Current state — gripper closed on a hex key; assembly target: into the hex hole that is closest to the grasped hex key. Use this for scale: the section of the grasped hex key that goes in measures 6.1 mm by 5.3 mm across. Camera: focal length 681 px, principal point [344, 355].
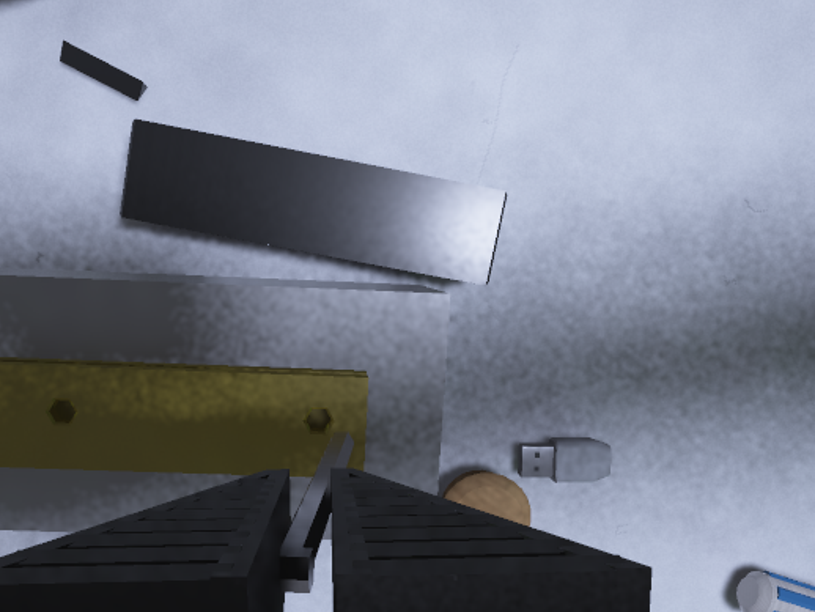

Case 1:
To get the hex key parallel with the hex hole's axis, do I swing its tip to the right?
no
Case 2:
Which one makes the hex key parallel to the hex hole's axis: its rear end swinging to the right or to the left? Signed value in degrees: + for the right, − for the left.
8
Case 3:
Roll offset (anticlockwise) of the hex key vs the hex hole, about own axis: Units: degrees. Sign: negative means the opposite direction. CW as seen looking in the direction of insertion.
3
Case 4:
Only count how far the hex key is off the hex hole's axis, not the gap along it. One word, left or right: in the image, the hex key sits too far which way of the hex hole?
right
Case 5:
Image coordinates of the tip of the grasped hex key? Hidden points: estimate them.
[341, 442]
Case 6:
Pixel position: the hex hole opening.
[318, 420]
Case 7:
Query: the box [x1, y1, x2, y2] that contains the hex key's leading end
[330, 431, 353, 452]
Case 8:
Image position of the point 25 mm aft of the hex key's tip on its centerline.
[328, 474]
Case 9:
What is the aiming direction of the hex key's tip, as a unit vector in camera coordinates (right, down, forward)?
[0.10, -0.14, 0.98]
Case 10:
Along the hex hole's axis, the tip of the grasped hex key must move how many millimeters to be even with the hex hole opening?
Can't tell exactly from nearly end-on: about 2 to 21 mm. A look from the side would help.
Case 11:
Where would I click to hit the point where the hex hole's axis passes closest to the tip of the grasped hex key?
[318, 437]
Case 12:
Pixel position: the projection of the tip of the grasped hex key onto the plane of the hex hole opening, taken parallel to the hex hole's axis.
[340, 424]
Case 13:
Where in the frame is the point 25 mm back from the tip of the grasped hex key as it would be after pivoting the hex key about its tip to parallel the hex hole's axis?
[344, 475]
